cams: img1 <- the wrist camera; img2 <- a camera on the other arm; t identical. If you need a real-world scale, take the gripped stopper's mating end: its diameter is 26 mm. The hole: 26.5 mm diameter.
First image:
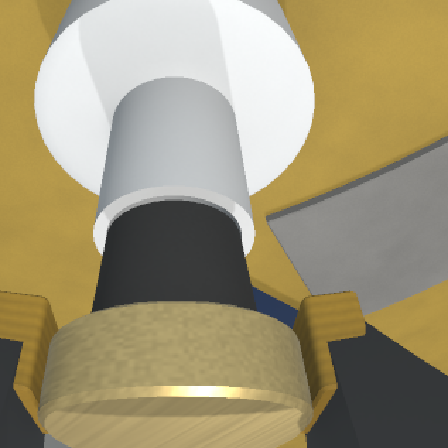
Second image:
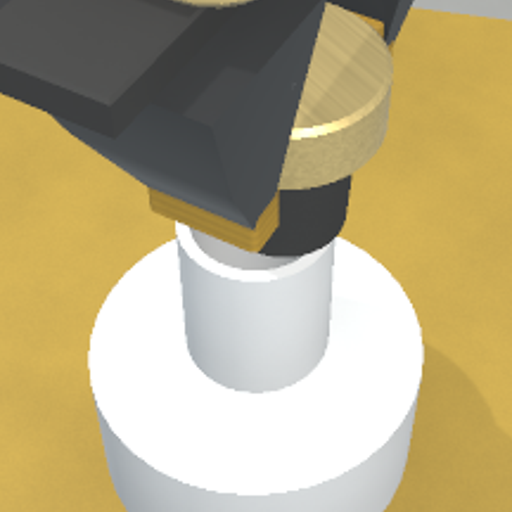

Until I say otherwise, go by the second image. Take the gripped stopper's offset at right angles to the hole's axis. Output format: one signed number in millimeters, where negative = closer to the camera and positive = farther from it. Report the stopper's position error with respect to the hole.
-2.9
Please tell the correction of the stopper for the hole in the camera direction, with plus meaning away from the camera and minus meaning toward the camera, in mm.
+2.9 mm
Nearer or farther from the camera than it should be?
nearer
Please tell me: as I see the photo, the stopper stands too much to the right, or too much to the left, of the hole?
Too much to the right
